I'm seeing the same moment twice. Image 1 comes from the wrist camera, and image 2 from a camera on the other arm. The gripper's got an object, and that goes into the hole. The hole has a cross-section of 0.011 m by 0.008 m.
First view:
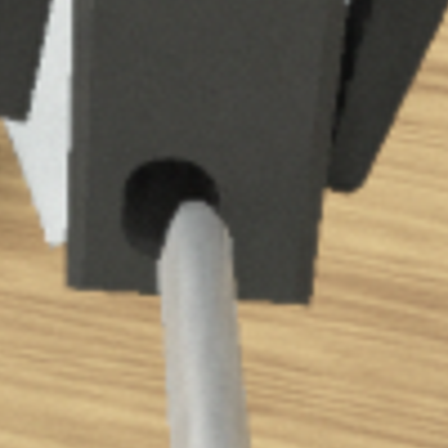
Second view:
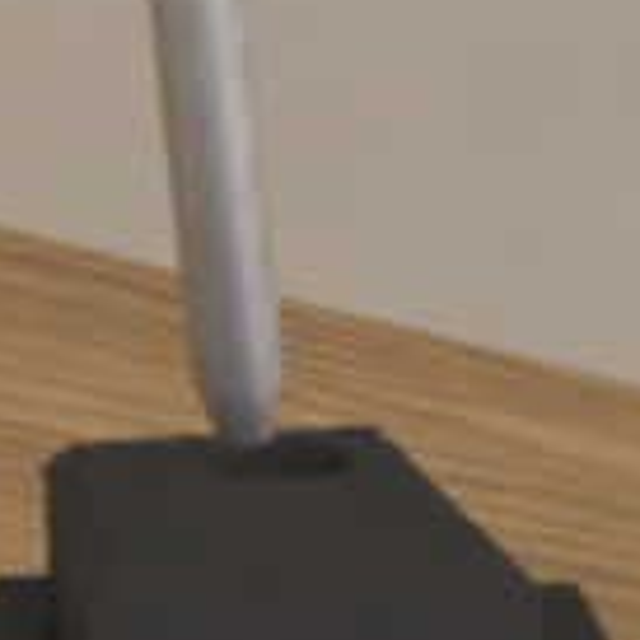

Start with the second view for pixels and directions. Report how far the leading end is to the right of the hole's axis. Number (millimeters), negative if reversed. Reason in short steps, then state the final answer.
Leading end at (245, 434), hole at (279, 460)
Gap along the axis ≈ 1.6 mm
Pushed straight in, it lands at (246, 461)
Its miss has a component of 33.1 px left
Scale that way ≈ 17.71 px/mm
Offset = 33.1 / 17.71 = 1.9 mm
Answer: -1.9
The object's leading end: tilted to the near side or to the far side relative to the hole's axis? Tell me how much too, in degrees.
Far side, 5 deg
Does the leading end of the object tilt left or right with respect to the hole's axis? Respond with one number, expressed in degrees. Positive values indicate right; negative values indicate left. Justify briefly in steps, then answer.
Leading end at (245, 434)
20 mm back along its center line: (207, 84)
If it were straight, that would be at (232, 79)
The difference has a component of 25.1 px left
At about 18.08 px/mm, that's 25.1 / 18.08 = 1.4 mm
Its rear end leans asin(1.4 / 20) = 4° that way, so its leading end points right
Answer: 4
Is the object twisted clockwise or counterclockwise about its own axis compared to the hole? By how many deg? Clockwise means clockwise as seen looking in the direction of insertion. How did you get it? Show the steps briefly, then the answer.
Across its leading end, its midline runs from (219, 436) to (272, 432)
Matched to the hole, that would run from (219, 437) to (271, 430)
So it's rolled about 12° clockwise
Answer: Clockwise, 12 deg
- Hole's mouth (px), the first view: (169, 210)
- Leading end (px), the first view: (191, 224)
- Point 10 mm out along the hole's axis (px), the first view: (164, 288)
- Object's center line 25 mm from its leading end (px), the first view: (207, 413)
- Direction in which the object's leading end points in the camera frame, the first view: [-0.05, -0.66, 0.75]
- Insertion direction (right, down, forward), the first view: [0.04, -0.72, 0.69]
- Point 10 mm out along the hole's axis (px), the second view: (273, 284)
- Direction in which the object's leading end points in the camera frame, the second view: [0.11, 0.98, 0.19]
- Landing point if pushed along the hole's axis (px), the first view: (192, 213)
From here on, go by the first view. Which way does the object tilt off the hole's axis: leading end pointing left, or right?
Left
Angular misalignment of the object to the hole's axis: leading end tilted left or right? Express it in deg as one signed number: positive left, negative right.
5
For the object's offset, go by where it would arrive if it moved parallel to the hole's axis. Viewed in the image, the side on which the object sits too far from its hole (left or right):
Right
